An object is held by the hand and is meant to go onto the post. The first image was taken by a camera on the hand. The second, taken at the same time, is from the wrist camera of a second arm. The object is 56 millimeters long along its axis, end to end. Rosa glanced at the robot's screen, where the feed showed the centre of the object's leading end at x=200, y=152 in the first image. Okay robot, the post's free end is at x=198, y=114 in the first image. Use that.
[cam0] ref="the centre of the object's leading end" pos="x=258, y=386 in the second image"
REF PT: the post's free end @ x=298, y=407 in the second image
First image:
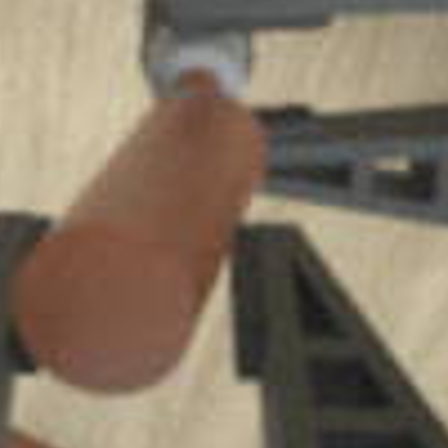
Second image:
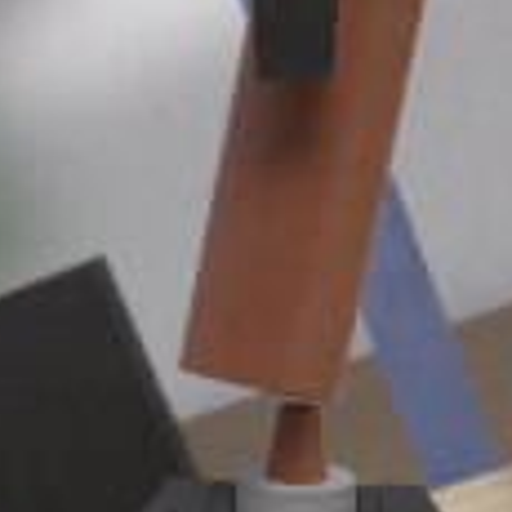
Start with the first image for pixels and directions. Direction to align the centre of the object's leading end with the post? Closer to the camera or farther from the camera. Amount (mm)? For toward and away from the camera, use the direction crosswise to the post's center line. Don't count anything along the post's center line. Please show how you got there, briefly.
The first image: leading end at x=200, y=152, post at x=198, y=114
The second image: leading end at x=258, y=386, post at x=298, y=407
Let g be the gap along the axis, d the offset away from the first image's camera, and s the offset to the right in the first image
s ≈ 0.0 mm
In the first image it looks 4.6 mm out along the axis: 0.41 g + 0.91 d = 4.6
In the second image it looks 2.0 mm out along the axis: 0.98 g - 0.01 d - 0.22 s = 2.0
Solving: g = 2.1 mm, d = 4.1 mm
Final answer: closer, 4.1 mm
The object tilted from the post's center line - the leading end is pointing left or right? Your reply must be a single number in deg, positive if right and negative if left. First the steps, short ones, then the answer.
Leading end at x=200, y=152
50 mm back along its center line: x=118, y=287
If it were straight, that would be at x=207, y=381
The difference has a component of 85.6 px left
At about 10.79 px/mm, that's 85.6 / 10.79 = 7.9 mm
Its back end leans asin(7.9 / 50) = 9° that way, so its leading end points right
Final answer: +9
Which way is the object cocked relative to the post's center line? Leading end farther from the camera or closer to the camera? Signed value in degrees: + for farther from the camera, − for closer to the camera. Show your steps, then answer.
Leading end at x=200, y=152
50 mm back along its center line: x=118, y=287
If it were straight, that would be at x=207, y=381
The difference has a component of 87.7 px closer to the camera
At about 9.16 px/mm, that's 87.7 / 9.16 = 9.6 mm
Its back end leans asin(9.6 / 50) = 11° that way, so its leading end points farther from the camera
Final answer: +11
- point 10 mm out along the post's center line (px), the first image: x=200, y=149
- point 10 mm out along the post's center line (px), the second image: x=301, y=307
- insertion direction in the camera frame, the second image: [-0.03, 0.95, 0.31]
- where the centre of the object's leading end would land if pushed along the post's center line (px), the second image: x=257, y=407
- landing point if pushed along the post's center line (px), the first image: x=200, y=145
